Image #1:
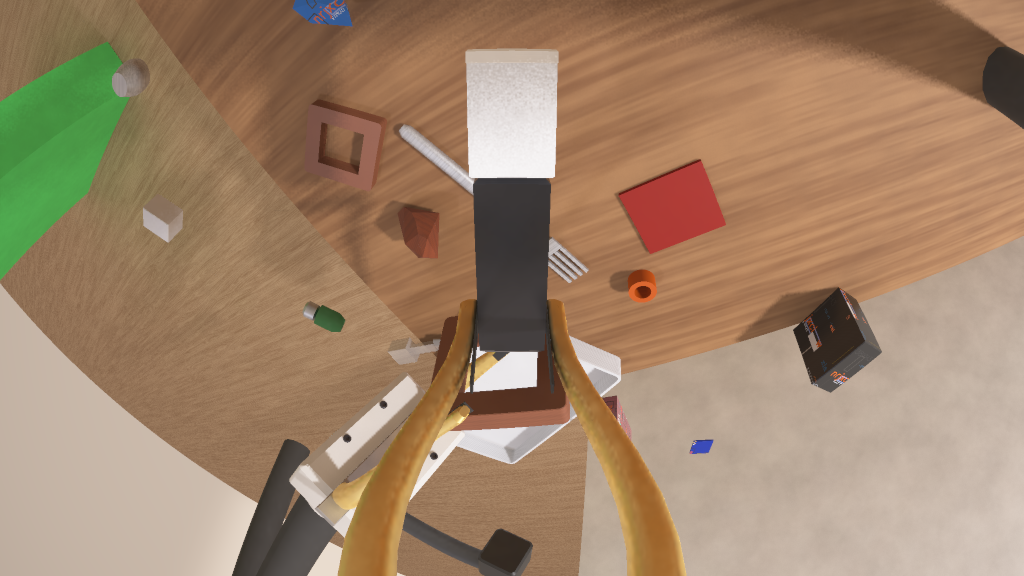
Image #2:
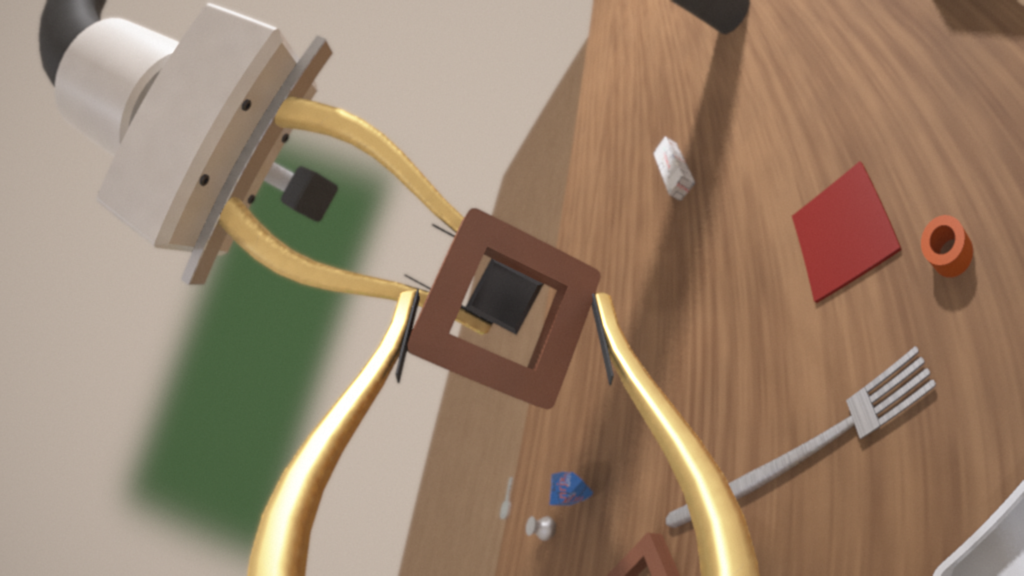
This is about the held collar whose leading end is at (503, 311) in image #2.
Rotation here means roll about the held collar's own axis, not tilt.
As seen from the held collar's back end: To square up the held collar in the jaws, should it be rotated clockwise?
No

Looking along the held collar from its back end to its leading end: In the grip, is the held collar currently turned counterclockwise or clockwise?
Clockwise
